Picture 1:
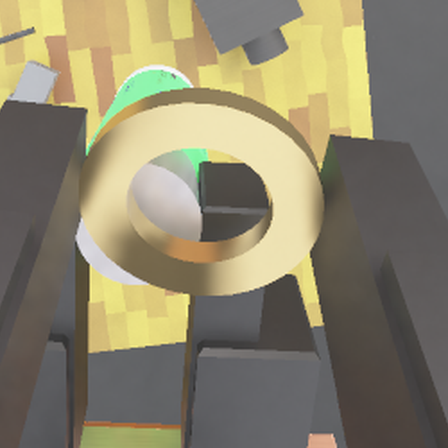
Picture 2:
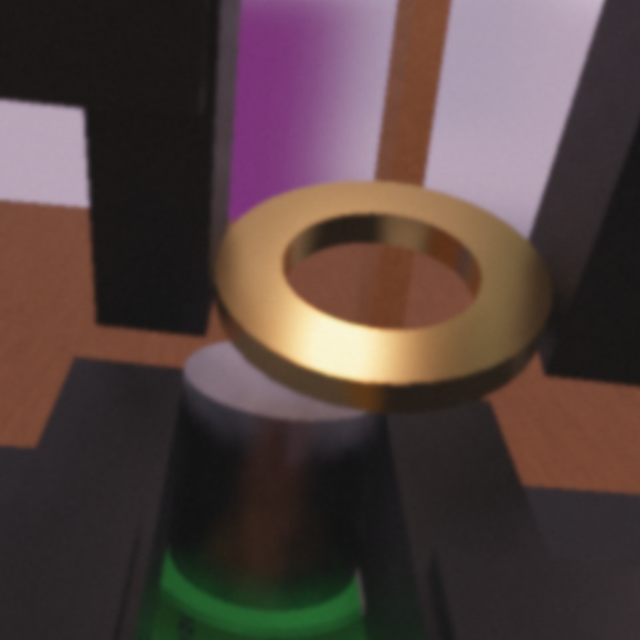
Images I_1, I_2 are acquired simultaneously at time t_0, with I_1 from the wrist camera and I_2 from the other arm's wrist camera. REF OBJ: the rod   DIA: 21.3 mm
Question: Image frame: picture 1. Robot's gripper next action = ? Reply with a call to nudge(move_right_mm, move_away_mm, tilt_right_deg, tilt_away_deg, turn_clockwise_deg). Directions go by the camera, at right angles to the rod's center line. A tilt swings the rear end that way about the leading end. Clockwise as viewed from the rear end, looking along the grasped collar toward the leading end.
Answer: nudge(-10.0, 8.7, 6, -21, 0)
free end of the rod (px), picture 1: [138, 224]
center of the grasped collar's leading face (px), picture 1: [201, 189]
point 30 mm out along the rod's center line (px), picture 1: [123, 318]
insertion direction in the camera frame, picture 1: [-0.03, -0.13, 0.99]
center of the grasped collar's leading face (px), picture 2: [377, 298]
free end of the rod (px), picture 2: [285, 375]
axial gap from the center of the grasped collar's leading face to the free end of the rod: 6.9 mm
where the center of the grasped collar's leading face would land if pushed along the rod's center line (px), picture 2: [367, 355]
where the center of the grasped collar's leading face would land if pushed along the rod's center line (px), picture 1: [199, 176]
